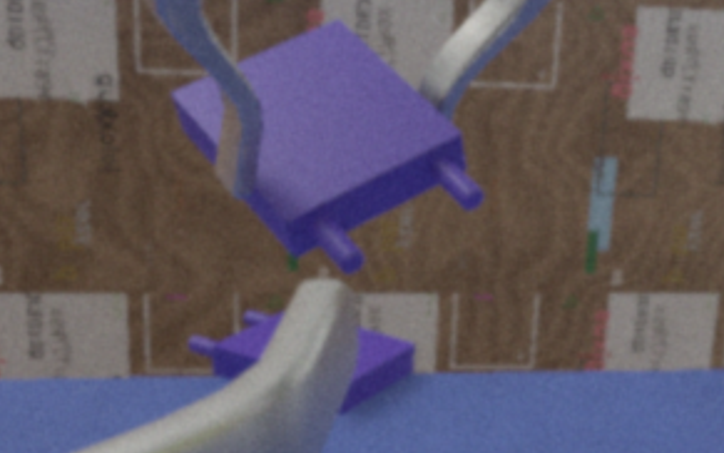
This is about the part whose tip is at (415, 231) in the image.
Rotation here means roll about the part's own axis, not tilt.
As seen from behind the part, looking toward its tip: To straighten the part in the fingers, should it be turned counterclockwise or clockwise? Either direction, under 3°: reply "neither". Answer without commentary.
counterclockwise
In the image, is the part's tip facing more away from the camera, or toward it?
toward
